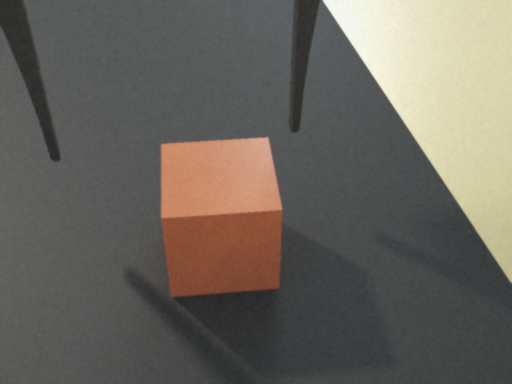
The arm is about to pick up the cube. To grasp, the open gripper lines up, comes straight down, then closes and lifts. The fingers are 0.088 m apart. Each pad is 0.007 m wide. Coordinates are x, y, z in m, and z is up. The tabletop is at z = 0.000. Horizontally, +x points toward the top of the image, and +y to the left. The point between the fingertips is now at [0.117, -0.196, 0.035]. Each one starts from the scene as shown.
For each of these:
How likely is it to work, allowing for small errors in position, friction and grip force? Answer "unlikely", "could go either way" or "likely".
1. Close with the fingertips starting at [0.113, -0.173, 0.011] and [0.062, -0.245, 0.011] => could go either way
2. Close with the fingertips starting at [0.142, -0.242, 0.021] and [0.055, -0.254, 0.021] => unlikely
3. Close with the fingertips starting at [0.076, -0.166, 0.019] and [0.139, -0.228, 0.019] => unlikely
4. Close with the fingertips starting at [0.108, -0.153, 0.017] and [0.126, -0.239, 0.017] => unlikely
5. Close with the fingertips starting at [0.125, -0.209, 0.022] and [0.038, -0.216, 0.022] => likely
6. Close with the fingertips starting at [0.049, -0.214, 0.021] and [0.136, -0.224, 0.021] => likely
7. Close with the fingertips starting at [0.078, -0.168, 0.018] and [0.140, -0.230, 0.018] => unlikely
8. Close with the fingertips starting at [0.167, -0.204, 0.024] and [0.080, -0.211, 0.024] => unlikely
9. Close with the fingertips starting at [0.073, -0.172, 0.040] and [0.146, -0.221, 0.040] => unlikely
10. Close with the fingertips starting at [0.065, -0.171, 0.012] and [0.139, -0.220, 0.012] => unlikely
